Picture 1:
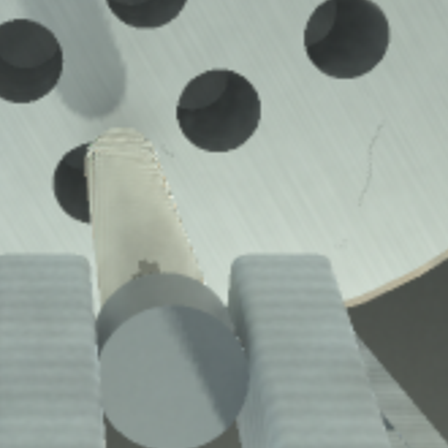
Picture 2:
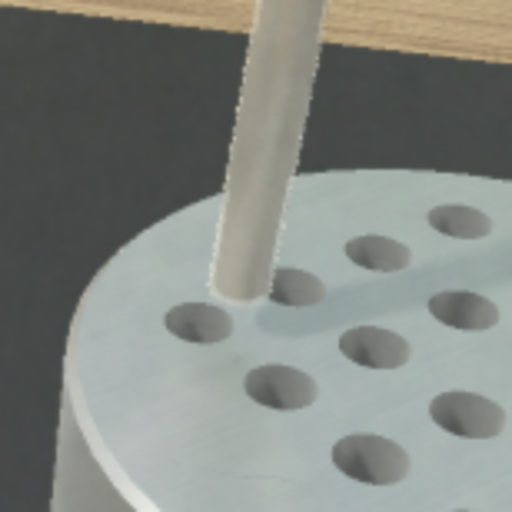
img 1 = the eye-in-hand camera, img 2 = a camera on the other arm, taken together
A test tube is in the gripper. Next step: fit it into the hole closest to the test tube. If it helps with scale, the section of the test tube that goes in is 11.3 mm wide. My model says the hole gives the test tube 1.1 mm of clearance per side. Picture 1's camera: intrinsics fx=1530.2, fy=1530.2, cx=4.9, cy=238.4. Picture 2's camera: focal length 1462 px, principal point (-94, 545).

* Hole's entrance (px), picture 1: (94, 183)
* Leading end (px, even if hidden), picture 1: (121, 162)
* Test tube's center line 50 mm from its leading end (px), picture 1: (138, 236)
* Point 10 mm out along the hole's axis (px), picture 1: (95, 196)
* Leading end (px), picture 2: (238, 291)
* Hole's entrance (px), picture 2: (199, 322)
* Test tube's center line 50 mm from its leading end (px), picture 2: (287, 29)
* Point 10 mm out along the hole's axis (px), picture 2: (207, 278)
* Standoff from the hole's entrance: 10 mm
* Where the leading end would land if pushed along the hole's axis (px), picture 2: (230, 334)
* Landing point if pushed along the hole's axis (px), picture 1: (118, 151)
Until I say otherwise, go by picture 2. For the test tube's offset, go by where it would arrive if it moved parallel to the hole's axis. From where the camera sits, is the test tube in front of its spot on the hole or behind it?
in front
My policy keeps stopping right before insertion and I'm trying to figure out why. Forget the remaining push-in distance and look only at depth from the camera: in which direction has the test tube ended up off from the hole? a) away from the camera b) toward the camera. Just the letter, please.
b
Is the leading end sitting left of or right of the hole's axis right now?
Right
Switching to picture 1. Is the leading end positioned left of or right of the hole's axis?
Right
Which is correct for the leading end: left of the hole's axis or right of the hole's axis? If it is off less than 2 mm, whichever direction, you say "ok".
Right
